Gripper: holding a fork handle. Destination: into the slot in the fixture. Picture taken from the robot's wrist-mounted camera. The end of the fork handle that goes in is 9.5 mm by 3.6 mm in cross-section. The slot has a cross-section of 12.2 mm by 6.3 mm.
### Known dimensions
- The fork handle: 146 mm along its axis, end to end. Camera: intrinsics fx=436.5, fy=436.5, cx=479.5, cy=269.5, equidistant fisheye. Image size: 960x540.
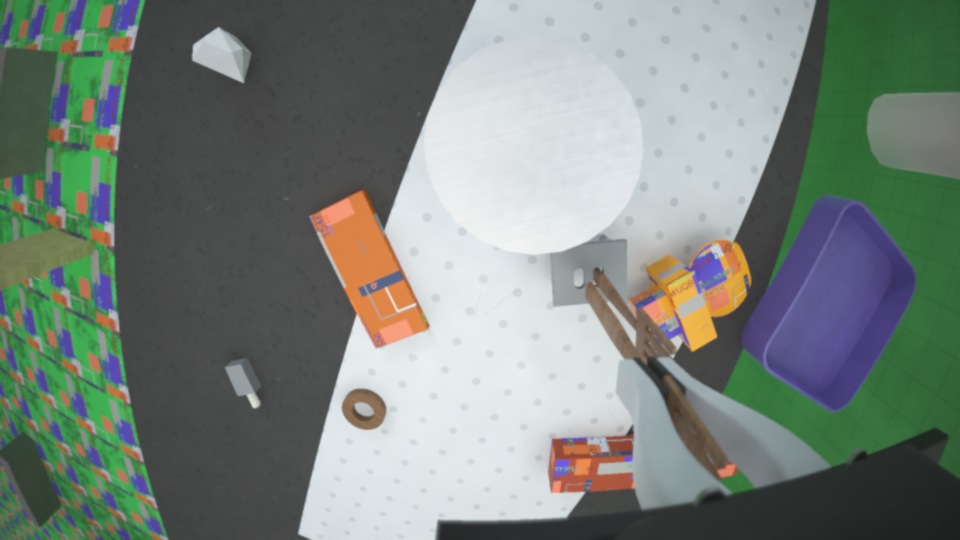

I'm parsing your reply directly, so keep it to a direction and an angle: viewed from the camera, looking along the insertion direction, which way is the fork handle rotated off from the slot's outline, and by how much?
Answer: clockwise 5°

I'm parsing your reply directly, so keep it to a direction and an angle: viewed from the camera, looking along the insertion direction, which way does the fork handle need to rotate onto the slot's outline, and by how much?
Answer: counterclockwise 5°

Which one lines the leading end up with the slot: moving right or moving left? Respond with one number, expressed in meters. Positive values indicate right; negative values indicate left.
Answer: 0.0004

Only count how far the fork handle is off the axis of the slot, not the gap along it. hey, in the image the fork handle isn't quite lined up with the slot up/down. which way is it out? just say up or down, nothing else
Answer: up
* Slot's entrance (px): (579, 278)
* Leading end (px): (587, 288)
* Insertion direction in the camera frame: [0.03, -0.27, 0.96]
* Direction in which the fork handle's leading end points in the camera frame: [0.03, -0.27, 0.96]
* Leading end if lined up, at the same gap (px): (587, 291)
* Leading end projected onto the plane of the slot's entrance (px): (579, 275)
